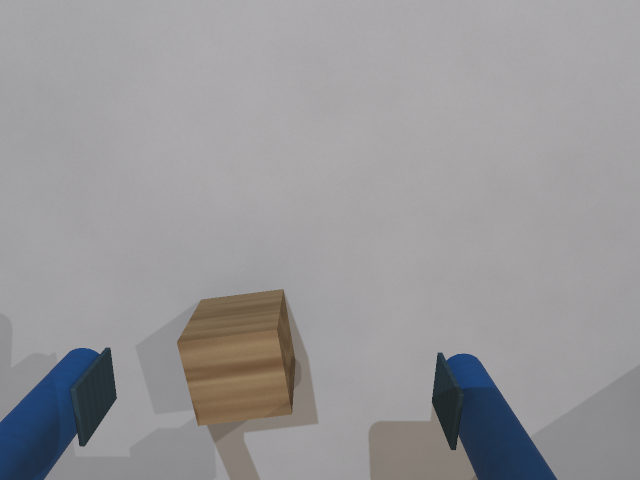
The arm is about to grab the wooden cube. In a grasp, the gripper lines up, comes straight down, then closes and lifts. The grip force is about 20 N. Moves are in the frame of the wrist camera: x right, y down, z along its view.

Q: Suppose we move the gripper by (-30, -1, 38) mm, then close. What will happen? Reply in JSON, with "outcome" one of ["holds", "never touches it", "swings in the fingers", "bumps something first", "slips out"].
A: {"outcome": "holds"}
